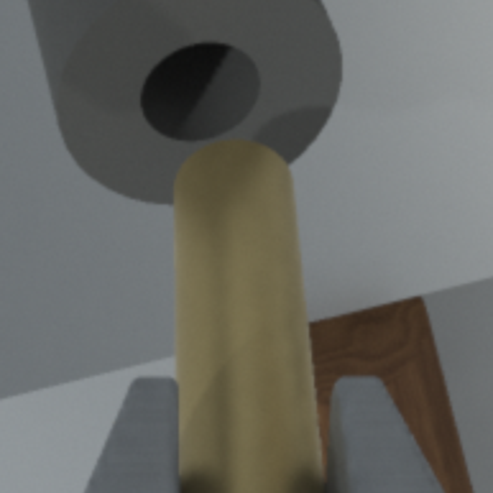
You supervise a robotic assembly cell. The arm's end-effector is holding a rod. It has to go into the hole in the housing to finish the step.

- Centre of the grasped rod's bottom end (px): (233, 190)
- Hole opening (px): (200, 92)
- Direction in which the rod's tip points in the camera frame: [0.03, -0.63, 0.78]
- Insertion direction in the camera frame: [-0.16, -0.70, 0.70]
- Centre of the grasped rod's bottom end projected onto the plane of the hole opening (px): (211, 126)
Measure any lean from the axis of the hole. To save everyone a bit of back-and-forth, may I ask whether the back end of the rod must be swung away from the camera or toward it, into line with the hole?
Away
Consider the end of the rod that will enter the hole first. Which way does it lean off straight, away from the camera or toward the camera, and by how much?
Away from the camera, 9.3°
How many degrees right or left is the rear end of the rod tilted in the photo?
8.6° left.
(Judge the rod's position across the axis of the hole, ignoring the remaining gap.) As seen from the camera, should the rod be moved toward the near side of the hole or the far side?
near
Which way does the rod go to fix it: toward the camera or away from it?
Toward the camera, 3.3 mm.
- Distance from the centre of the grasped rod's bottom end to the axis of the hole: 3.3 mm
